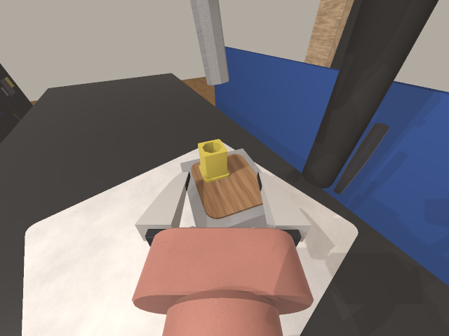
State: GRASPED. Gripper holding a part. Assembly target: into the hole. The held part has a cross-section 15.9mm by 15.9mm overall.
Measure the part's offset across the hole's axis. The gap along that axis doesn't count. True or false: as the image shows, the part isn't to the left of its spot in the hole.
True

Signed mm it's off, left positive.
-8 mm

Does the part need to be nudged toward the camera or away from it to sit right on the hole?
Toward it

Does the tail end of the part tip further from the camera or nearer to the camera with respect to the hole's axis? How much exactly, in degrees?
6° further

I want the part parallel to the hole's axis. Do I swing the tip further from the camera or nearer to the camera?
Further

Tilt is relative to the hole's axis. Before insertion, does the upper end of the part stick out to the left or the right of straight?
left

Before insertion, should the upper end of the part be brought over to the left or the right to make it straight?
right
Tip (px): (218, 82)
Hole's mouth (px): (212, 147)
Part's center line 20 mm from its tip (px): (212, 50)
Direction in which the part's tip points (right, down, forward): [0.16, 0.80, 0.58]
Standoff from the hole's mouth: 54 mm
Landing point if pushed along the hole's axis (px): (220, 142)
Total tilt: 10°
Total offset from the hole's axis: 10 mm
